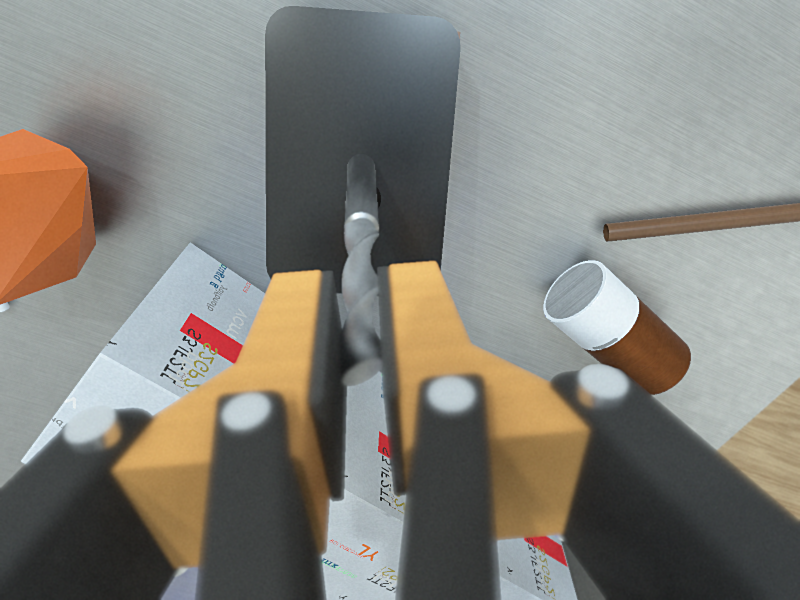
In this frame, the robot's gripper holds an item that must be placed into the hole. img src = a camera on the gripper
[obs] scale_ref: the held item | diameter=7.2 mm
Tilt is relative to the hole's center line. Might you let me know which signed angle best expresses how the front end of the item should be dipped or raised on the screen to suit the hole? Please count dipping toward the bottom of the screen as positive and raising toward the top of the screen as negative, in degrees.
+21°
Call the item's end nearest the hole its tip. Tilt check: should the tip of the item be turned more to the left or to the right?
right
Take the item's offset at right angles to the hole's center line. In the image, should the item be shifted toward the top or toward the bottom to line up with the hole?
Toward the bottom
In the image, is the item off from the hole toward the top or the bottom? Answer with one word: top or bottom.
top
